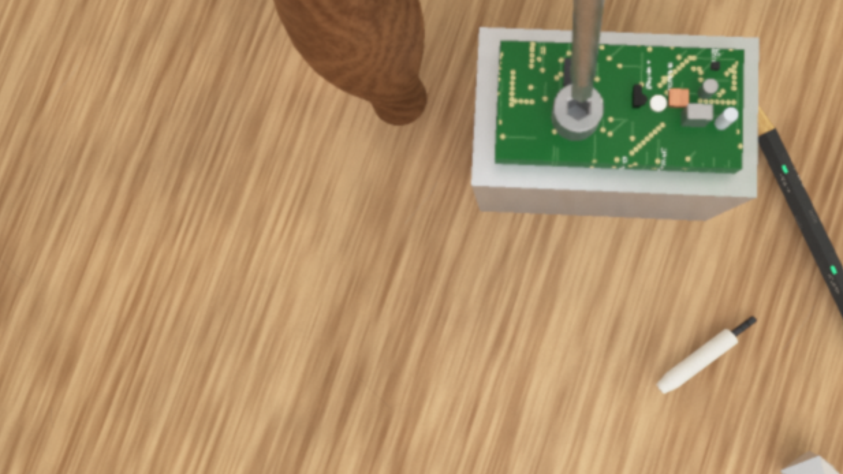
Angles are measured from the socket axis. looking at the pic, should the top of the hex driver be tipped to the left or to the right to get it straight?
right
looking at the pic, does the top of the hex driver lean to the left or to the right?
left
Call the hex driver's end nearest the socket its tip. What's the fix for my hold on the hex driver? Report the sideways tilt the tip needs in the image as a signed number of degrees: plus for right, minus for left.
-6.9°
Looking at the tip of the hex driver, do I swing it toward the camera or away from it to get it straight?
Away
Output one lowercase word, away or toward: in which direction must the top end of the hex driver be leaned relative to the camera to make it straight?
toward
